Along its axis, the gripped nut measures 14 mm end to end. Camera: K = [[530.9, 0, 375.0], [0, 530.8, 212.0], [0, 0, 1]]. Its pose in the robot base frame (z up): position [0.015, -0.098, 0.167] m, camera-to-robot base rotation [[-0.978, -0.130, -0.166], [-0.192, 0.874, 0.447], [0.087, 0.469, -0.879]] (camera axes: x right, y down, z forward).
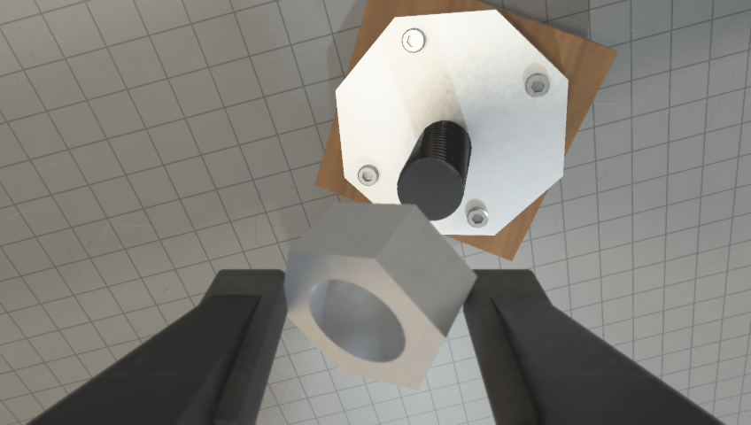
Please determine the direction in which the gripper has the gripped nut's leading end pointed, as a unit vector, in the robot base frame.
[-0.49, -0.25, -0.83]

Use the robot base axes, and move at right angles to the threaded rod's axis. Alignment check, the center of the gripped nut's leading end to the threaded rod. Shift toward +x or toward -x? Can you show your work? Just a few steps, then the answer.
Move to the right ≈ 1.5 mm, along [-0.95, 0.08, 0.31]
Move further from the camera ≈ -0.9 mm, along [0.09, 1.00, 0.01]
x: 1.5 × -0.95 + -0.9 × 0.09 = -1.5 mm
=> -x

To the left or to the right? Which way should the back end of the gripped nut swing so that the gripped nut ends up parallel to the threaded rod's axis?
right

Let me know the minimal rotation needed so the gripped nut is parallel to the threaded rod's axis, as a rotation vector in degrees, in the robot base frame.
[16, -13, -6]

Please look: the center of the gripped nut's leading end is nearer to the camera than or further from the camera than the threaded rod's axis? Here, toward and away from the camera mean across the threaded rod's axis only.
further

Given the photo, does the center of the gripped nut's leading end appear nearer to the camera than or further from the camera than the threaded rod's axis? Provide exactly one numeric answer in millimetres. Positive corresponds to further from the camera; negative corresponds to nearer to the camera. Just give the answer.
0.9

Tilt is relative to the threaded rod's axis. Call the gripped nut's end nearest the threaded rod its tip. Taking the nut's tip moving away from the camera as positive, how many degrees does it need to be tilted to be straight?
18°

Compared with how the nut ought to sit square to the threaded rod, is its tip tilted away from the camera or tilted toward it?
Toward it

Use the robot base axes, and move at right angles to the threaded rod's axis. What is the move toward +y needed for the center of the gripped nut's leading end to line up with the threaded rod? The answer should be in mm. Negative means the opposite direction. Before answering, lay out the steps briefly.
Move to the right ≈ 1.5 mm, along [-0.95, 0.08, 0.31]
Move further from the camera ≈ -0.9 mm, along [0.09, 1.00, 0.01]
y: 1.5 × 0.08 + -0.9 × 1.0 = -0.8 mm
=> -0.8

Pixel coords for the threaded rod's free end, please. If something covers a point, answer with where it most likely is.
x=429, y=191

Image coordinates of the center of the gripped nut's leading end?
x=394, y=266

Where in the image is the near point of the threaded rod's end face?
x=439, y=162

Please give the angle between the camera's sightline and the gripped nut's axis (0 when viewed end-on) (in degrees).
49

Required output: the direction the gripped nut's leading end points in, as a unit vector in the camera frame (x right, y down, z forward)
[0.46, -0.55, 0.70]

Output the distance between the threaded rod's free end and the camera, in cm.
12.2 cm

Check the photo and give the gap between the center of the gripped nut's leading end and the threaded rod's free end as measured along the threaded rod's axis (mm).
36.5

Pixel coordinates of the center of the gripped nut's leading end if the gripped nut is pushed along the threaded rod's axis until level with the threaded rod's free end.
x=422, y=192

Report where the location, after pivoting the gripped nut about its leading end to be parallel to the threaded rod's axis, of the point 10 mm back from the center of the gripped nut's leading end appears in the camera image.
x=382, y=297
